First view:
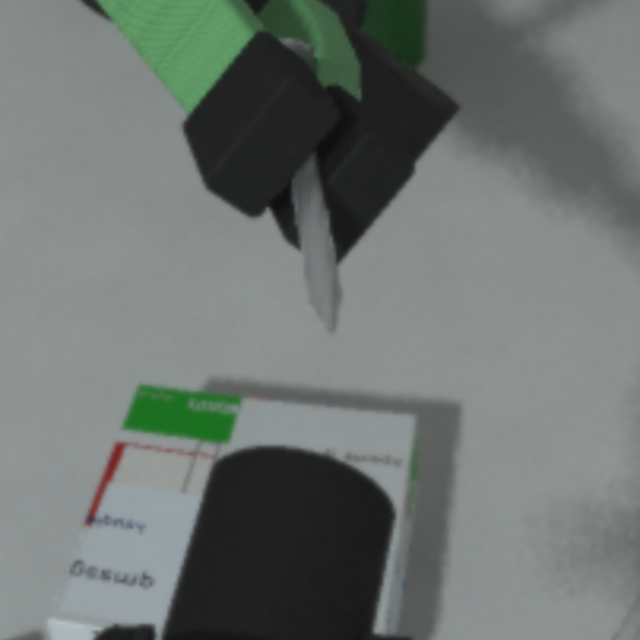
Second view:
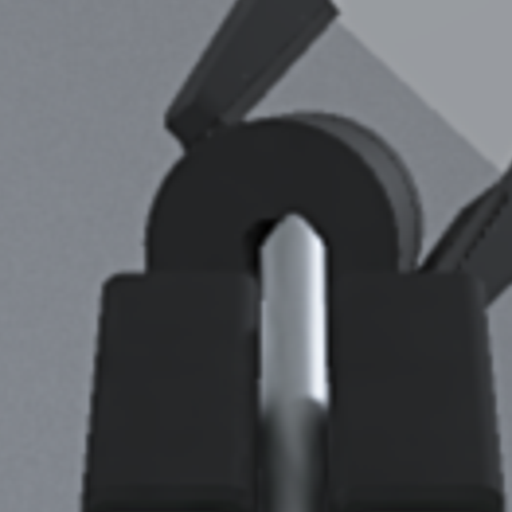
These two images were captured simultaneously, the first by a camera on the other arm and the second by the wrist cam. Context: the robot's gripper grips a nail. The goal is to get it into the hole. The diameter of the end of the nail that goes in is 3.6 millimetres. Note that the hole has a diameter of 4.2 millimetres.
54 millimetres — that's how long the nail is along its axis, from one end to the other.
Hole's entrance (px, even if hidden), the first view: (302, 496)
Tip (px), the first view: (331, 331)
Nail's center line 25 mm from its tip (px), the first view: (307, 190)
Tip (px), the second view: (293, 217)
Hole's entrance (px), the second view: (270, 248)
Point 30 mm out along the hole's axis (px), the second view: (214, 280)
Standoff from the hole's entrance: 17.2 mm
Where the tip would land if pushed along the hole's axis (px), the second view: (318, 204)
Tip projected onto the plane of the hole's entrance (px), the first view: (295, 471)
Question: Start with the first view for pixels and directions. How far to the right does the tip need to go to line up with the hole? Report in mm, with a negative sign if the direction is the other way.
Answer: 1.2
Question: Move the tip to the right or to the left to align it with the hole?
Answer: Right
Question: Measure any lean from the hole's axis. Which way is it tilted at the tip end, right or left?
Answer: right
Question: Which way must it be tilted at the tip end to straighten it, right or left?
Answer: left
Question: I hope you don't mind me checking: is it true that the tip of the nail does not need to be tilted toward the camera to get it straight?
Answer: Yes
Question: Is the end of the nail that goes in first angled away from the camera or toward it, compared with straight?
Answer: toward
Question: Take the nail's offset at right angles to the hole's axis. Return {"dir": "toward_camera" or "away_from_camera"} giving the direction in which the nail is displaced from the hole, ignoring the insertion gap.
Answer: {"dir": "toward_camera"}
